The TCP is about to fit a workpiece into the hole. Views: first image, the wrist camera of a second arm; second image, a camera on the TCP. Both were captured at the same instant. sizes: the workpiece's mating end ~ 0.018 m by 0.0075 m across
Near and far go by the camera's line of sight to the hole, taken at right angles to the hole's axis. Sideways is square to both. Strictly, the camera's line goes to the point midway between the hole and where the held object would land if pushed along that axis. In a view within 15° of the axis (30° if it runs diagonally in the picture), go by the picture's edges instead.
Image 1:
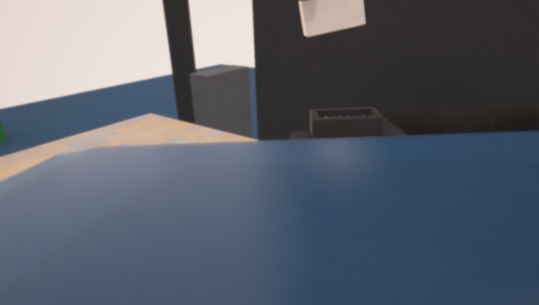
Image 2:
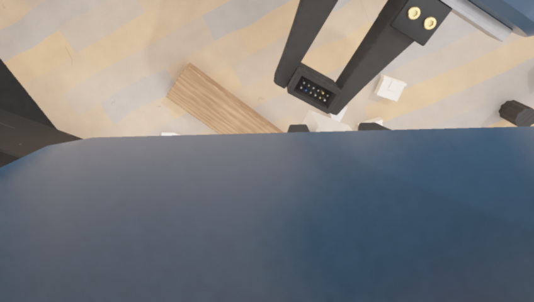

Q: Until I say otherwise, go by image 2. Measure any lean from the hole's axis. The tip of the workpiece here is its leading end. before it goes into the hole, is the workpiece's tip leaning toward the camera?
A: yes
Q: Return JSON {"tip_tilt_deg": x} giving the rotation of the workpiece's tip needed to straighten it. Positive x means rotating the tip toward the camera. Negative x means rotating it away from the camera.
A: {"tip_tilt_deg": -8}
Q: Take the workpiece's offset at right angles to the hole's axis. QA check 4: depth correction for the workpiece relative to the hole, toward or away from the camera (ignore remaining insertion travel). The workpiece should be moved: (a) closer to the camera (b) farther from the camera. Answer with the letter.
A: a
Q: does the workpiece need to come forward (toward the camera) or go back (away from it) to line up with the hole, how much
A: forward, 6.0 mm
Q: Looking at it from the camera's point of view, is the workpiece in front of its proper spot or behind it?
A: behind
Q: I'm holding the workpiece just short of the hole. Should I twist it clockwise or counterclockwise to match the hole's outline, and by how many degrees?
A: Clockwise, 3 degrees.
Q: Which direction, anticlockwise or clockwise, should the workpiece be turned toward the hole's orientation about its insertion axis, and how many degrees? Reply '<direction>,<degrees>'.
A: clockwise,3
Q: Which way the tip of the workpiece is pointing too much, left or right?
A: It points too much to the left.
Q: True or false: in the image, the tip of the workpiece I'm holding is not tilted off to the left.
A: False
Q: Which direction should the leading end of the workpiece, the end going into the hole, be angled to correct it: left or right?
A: right
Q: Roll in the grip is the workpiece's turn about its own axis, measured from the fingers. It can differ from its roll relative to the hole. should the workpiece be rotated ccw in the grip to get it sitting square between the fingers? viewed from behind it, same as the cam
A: yes
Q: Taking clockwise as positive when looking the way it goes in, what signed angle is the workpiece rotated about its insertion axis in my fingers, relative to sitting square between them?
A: 27°
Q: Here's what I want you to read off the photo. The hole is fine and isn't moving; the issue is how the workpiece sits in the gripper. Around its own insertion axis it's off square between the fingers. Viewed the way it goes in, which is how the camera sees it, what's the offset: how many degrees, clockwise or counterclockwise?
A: 27 degrees clockwise
